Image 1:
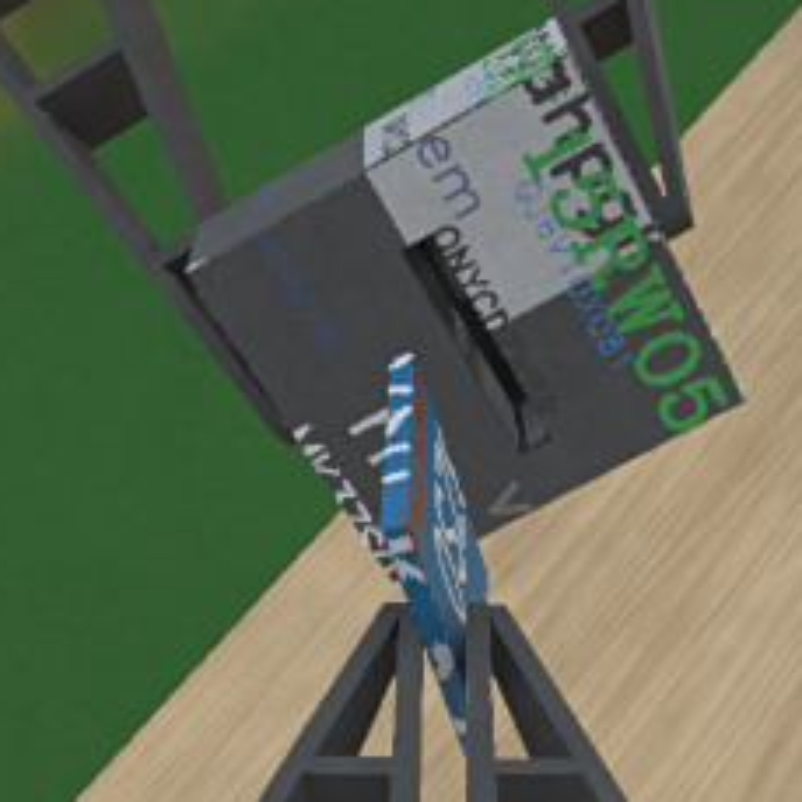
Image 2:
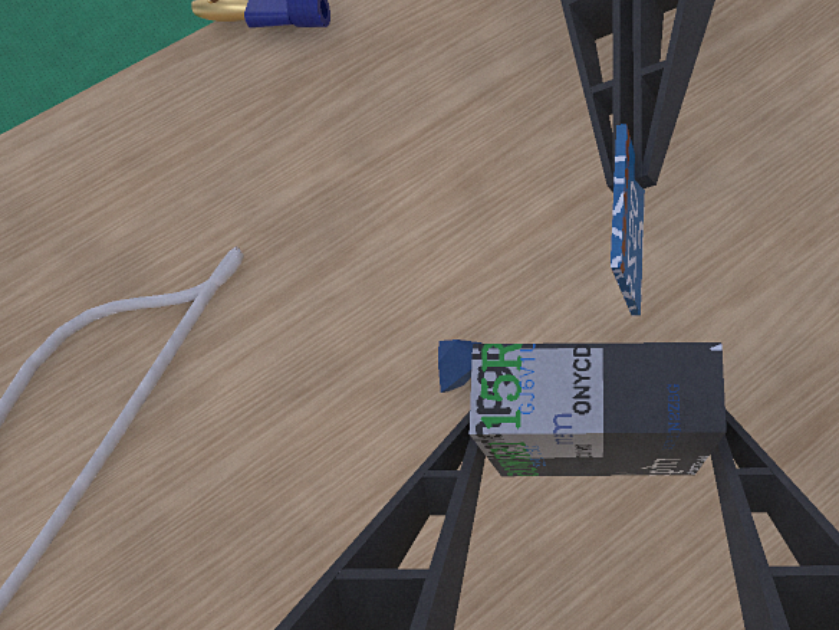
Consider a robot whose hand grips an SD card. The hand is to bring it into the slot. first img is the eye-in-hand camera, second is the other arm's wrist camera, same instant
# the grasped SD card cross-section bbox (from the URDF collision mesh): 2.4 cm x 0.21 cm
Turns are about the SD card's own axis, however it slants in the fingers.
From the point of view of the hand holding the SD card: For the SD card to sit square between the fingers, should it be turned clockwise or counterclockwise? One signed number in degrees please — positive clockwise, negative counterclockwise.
17
